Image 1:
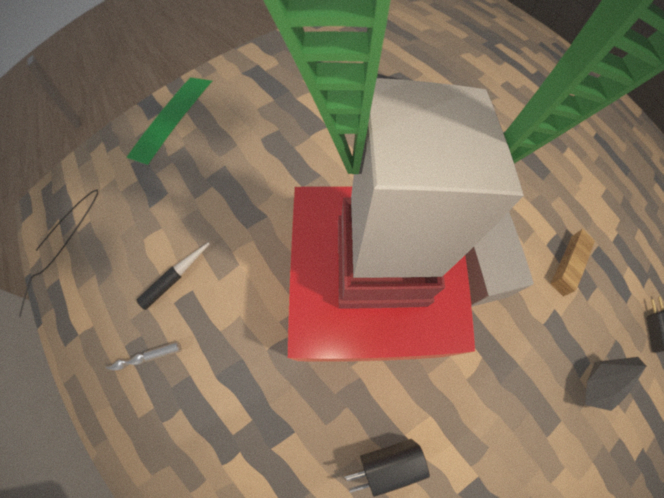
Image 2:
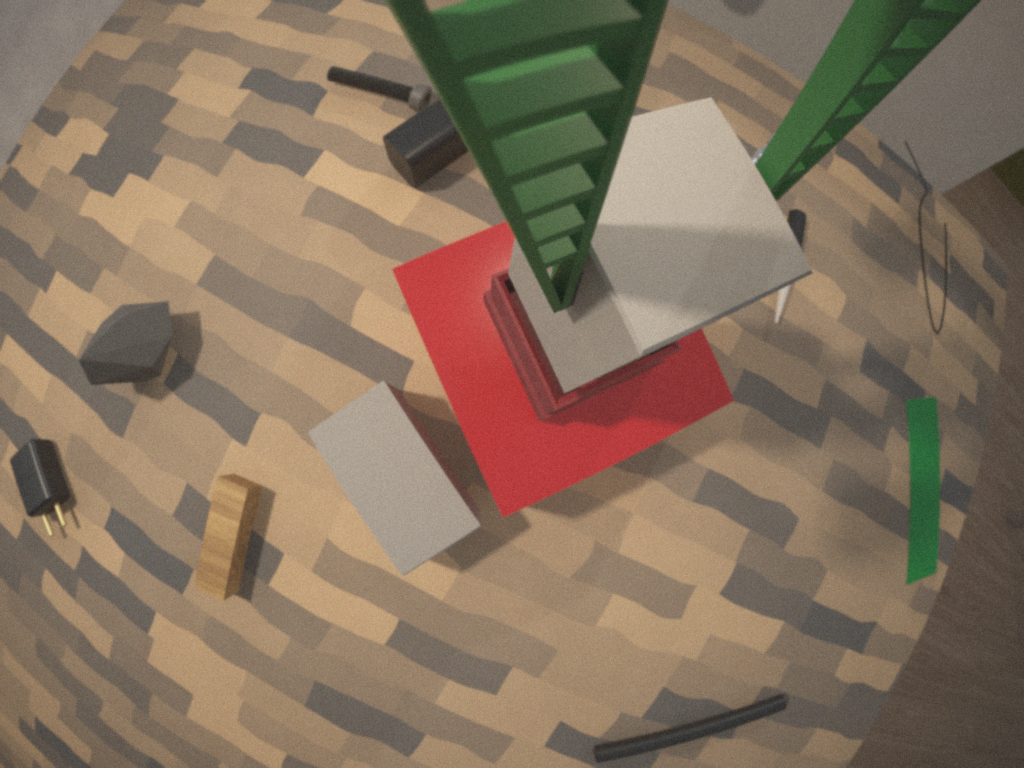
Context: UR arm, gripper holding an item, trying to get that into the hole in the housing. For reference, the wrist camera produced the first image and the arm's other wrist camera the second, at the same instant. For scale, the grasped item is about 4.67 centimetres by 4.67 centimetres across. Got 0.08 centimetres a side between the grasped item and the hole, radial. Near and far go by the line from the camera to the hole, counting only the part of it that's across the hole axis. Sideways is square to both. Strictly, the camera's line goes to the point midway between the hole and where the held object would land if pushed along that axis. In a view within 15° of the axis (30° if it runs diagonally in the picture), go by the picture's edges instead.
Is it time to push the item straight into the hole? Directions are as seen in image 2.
Yes. It's lined up and straight, so slide it straight in.
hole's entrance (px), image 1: (393, 240)
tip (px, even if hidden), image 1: (395, 235)
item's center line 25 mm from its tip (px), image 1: (405, 214)
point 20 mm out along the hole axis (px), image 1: (400, 225)
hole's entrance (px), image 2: (589, 312)
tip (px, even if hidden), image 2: (594, 307)
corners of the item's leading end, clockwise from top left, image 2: (510, 275), (619, 232), (673, 339), (565, 390)
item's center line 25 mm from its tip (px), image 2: (611, 287)
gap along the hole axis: 7.4 mm
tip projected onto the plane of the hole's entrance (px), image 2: (589, 312)
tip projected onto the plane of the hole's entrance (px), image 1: (393, 241)
